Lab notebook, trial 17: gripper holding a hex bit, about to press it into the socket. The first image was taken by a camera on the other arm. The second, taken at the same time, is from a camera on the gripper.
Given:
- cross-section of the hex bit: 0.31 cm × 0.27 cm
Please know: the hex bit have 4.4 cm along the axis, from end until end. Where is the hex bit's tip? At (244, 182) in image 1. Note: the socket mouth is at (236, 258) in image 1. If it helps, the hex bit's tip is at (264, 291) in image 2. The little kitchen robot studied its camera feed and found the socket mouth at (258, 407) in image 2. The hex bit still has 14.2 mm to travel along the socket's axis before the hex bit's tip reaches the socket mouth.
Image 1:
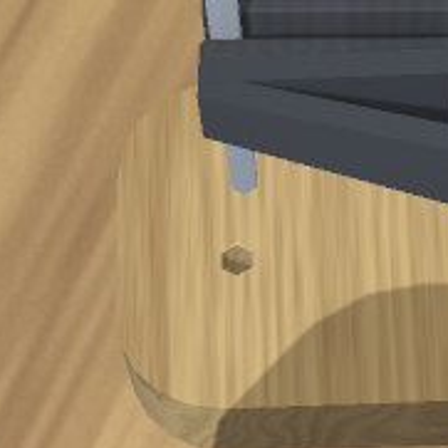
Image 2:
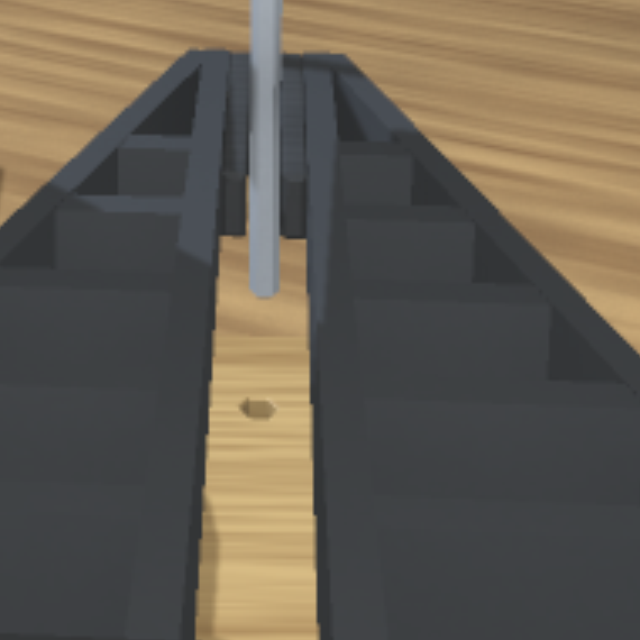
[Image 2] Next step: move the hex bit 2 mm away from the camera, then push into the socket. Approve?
Not yet. Twist the hex bit 2.2° counterclockwise, as seen from its top. Then make that move, and guide it straight in.
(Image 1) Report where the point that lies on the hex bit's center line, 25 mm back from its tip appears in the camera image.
(224, 22)
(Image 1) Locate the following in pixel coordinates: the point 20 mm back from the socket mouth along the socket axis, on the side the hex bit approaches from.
(221, 152)
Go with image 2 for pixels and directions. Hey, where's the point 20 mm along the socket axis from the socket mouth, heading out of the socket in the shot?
(262, 228)
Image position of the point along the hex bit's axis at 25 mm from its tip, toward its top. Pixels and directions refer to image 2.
(266, 56)
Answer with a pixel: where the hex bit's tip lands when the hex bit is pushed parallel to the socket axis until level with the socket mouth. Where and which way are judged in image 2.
(261, 418)
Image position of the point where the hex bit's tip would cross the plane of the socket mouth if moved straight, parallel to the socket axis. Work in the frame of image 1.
(253, 255)
